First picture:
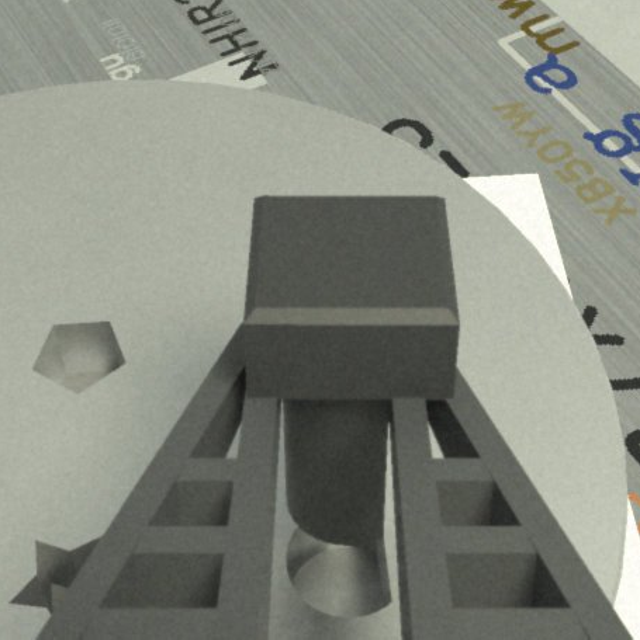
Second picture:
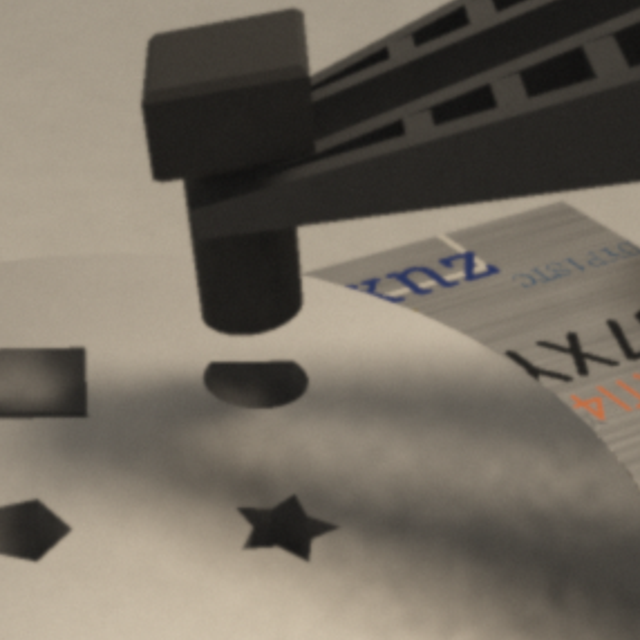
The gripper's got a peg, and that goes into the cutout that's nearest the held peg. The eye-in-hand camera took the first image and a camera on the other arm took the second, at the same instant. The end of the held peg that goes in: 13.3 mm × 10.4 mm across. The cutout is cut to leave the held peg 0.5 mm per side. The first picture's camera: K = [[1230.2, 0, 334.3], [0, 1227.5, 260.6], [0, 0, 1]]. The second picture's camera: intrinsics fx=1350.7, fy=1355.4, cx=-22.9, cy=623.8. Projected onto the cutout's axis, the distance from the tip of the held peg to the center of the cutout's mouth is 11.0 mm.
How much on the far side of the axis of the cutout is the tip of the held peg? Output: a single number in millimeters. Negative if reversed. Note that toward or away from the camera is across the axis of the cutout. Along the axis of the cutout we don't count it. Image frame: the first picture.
1.5

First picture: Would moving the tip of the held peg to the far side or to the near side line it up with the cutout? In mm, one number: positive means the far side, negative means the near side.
-1.5

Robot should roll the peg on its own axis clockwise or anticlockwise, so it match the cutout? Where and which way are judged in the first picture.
anticlockwise

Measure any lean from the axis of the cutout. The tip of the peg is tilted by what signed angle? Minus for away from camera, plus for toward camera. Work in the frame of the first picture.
+11°

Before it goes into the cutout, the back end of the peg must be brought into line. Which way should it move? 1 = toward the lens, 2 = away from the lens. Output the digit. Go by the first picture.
1

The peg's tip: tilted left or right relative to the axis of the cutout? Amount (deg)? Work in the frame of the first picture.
1° right

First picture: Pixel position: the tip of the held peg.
[347, 498]

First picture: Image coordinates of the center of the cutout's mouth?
[348, 558]

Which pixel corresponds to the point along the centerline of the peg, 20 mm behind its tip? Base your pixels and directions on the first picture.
[349, 364]

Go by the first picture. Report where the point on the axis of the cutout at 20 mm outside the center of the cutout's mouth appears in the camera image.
[351, 467]

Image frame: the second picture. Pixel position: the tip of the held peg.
[251, 309]

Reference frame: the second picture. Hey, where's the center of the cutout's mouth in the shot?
[255, 378]

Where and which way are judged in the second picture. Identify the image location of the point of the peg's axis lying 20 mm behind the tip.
[236, 166]

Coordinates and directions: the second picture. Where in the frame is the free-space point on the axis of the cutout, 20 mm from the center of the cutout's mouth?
[271, 245]

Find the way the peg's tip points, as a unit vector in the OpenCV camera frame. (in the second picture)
[0.23, 0.71, 0.66]

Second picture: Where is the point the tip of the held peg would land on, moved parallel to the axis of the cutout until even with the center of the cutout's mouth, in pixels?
[244, 379]

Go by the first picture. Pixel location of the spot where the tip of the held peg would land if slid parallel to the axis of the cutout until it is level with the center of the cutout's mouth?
[345, 546]

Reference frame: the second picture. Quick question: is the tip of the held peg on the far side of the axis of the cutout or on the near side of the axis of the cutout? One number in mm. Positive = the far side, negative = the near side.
-0.4

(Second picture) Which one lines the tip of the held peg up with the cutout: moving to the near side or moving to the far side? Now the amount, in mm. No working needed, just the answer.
0.4 mm to the far side
